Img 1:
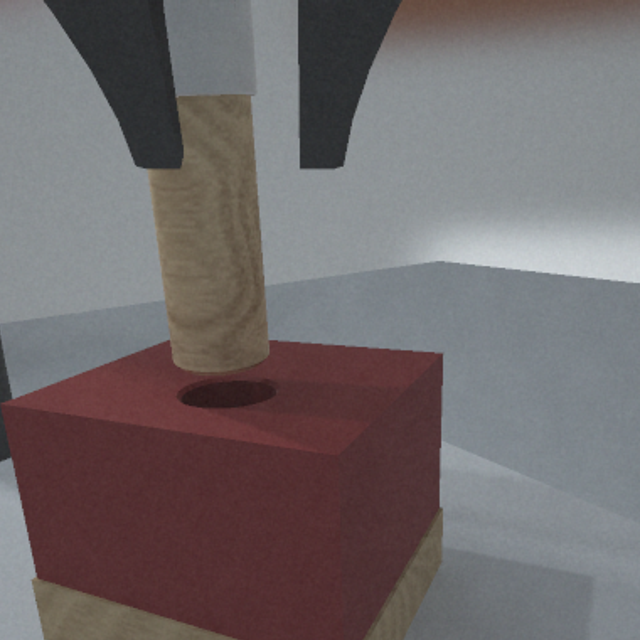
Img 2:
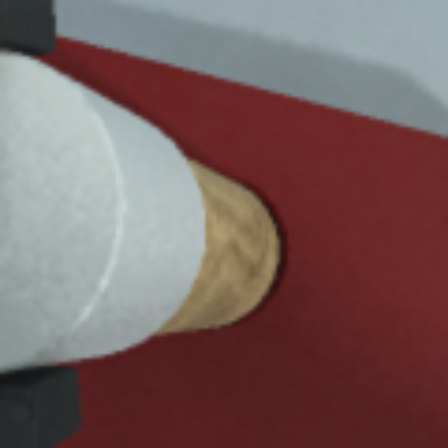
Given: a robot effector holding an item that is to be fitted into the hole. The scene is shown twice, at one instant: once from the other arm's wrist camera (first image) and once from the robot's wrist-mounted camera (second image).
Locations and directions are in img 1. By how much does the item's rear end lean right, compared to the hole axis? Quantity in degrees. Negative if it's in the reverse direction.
-1
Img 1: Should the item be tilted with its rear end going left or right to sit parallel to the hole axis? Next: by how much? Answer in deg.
1° right
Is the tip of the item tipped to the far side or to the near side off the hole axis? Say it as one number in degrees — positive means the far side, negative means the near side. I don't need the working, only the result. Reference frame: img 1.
4
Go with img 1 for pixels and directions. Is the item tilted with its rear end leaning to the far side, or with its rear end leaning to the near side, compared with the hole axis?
near side
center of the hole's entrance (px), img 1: (228, 391)
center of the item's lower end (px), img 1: (222, 361)
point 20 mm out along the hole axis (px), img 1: (223, 330)
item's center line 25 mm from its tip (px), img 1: (214, 283)
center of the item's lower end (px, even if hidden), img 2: (202, 252)
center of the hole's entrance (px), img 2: (206, 251)
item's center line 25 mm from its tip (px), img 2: (172, 247)
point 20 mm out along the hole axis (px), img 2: (185, 254)
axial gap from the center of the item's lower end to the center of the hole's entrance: 10.1 mm
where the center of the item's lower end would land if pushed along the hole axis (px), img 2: (213, 251)
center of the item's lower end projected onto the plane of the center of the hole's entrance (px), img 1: (224, 391)
